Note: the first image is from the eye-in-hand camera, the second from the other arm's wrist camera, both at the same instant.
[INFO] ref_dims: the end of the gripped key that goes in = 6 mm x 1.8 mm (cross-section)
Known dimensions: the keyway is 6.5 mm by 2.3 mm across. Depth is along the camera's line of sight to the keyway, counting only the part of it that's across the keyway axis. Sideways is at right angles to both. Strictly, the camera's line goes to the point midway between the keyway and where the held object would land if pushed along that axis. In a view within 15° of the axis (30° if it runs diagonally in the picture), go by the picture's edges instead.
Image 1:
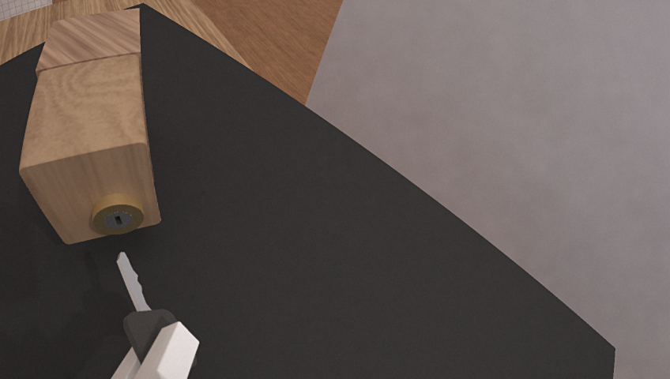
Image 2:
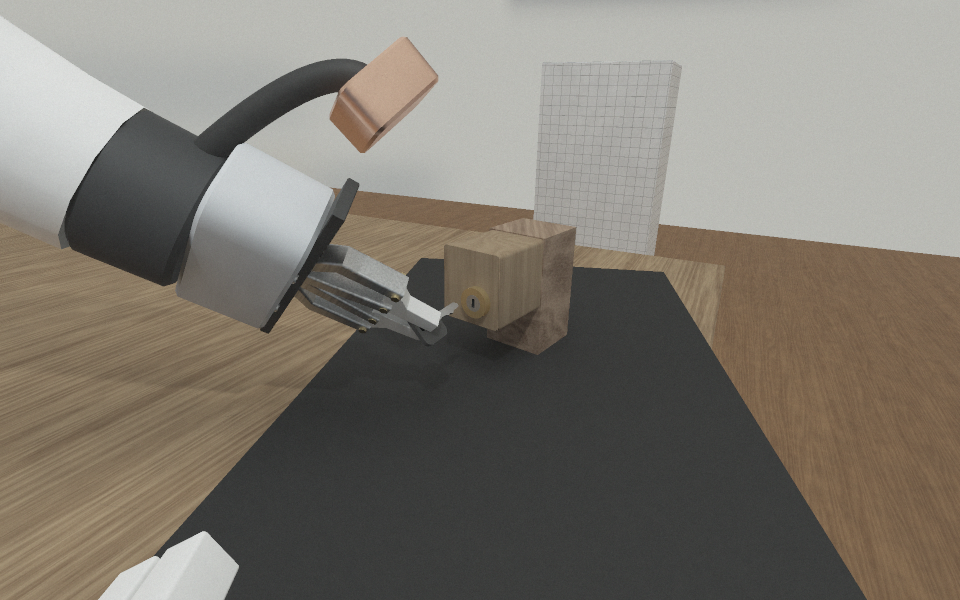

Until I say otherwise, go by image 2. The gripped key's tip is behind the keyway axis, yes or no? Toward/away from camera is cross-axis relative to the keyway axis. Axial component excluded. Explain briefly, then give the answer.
Image 2: leading end at (457, 305), keyway at (473, 303)
Image 1: leading end at (121, 253), keyway at (118, 220)
Let g be the gap along the axis, d the offset away from image 2's camera, and s the offset downward in image 2
s ≈ -3.4 mm
In image 2 it looks 10.1 mm out along the axis: 0.68 g + 0.73 d + 0.01 s = 10.1
In image 1 it looks -0.9 mm across the axis (right is positive): -0.75 d + 0.66 s = -0.9
Solving: g = 16.8 mm, d = -1.8 mm
=> no
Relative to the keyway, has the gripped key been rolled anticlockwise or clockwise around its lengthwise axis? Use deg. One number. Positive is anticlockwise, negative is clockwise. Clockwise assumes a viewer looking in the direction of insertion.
+41
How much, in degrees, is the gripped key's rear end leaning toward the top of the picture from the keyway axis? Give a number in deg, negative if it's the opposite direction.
-6
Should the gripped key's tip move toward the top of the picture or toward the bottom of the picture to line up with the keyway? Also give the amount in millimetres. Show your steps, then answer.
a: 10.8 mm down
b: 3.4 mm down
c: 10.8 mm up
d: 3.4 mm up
Leading end at (457, 305), keyway at (473, 303)
Gap along the axis ≈ 16.7 mm
Pushed straight in, it lands at (472, 298)
Its miss has a component of 5.0 px toward the top of the picture
Scale that way ≈ 1.46 px/mm
Offset = 5.0 / 1.46 = 3.4 mm
=> b
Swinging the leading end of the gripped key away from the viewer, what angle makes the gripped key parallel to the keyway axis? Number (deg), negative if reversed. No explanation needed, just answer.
-8
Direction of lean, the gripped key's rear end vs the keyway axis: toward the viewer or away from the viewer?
toward
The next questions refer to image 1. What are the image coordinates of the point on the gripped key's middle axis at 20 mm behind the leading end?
(141, 301)
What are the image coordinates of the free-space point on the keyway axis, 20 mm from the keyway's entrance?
(126, 265)
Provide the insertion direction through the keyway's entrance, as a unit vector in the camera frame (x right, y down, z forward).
[-0.44, -0.79, 0.43]
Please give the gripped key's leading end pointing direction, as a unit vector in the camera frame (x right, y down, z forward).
[-0.58, -0.74, 0.33]
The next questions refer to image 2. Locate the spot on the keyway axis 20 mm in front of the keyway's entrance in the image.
(454, 312)
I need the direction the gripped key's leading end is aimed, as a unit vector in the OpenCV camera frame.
[0.46, -0.32, 0.83]
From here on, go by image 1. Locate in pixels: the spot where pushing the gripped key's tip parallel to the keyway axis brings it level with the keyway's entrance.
(115, 215)
